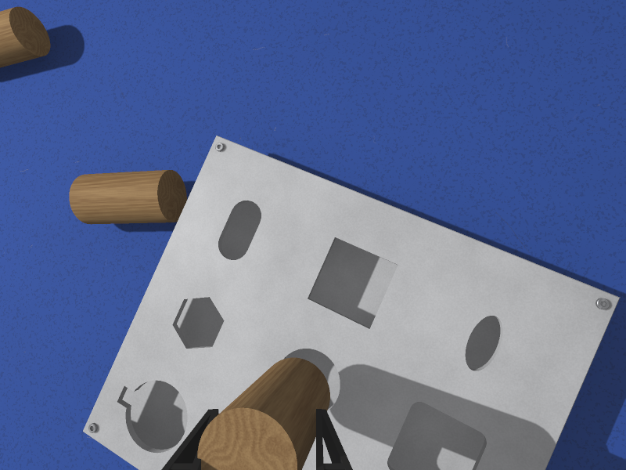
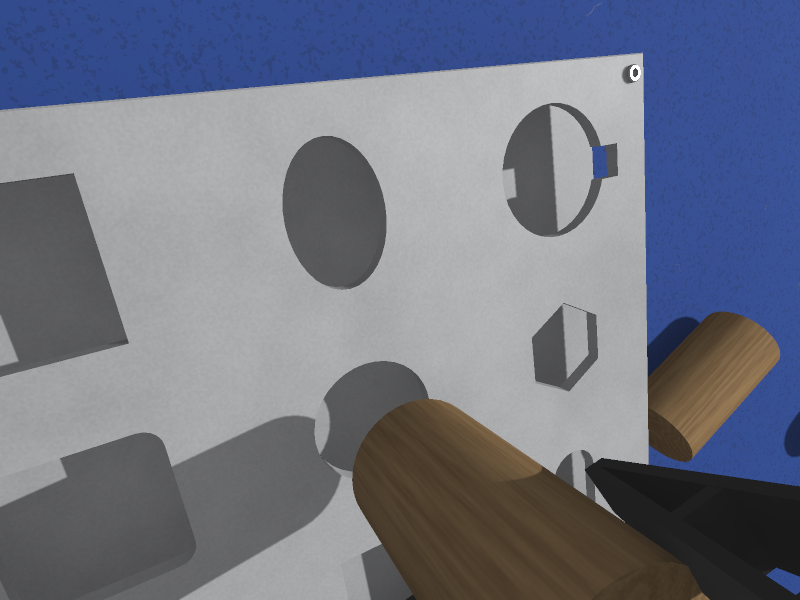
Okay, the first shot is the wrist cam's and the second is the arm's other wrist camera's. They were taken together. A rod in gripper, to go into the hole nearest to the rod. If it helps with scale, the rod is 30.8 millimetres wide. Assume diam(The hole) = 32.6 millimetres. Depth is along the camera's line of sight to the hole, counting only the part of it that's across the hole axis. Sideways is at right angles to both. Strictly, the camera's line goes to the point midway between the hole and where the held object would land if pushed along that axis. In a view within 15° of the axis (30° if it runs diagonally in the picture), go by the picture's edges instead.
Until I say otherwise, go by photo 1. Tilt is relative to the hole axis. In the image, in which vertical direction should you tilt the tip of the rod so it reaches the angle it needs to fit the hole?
Down

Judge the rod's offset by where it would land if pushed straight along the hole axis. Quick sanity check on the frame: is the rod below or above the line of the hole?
Above

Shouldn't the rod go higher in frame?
No
